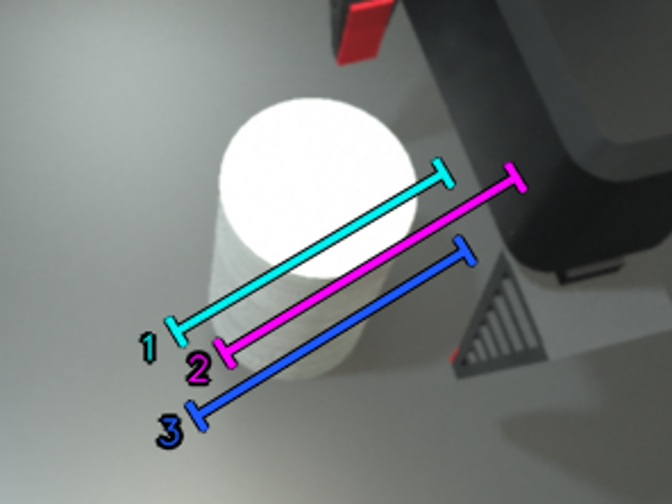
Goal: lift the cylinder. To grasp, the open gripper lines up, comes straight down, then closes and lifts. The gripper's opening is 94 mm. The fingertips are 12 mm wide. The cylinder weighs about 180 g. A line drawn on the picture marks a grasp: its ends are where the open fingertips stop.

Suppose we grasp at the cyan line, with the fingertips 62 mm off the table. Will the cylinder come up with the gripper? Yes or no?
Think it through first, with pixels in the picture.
Open fingertips: (176, 331) and (443, 173)
Way in: clear.
The fingers overlap it by 32 mm from their tips.
Width at the pads: 51 mm
Once gripped, the pads press on it head-on.
Weight: about 180 g
Center of mass: (300, 250), 6 mm horizontally from the middle of where it's gripped
The pads can hold that.
Answer: Yes
